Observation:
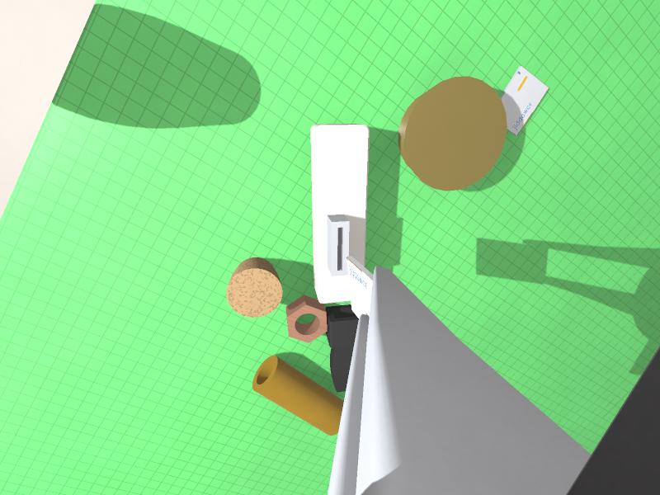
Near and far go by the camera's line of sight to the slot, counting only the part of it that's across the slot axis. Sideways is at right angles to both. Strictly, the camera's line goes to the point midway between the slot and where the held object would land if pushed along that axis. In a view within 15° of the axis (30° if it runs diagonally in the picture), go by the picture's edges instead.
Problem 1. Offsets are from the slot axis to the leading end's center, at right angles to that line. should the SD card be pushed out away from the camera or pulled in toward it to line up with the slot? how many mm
pushed out away from the camera, 5.7 mm
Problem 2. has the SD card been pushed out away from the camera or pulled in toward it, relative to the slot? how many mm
pulled in toward the camera, 5.7 mm
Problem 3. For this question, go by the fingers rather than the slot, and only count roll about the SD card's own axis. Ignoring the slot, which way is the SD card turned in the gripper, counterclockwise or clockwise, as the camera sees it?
It's turned counterclockwise in the gripper.
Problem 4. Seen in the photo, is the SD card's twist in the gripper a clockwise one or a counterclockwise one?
It's a counterclockwise twist.
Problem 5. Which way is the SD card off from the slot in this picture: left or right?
left
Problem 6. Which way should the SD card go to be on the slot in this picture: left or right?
right
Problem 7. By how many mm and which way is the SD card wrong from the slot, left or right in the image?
3.1 mm left
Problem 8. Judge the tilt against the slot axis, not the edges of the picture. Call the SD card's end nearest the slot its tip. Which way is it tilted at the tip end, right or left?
left
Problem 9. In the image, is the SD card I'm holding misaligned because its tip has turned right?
No
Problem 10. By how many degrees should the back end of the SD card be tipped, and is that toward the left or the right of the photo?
8°, toward the left.
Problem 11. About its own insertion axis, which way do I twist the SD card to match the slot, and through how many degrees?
Clockwise, through 6 degrees.
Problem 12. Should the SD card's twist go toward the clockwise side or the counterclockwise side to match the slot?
clockwise
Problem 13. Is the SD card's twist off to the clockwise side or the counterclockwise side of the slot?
counterclockwise
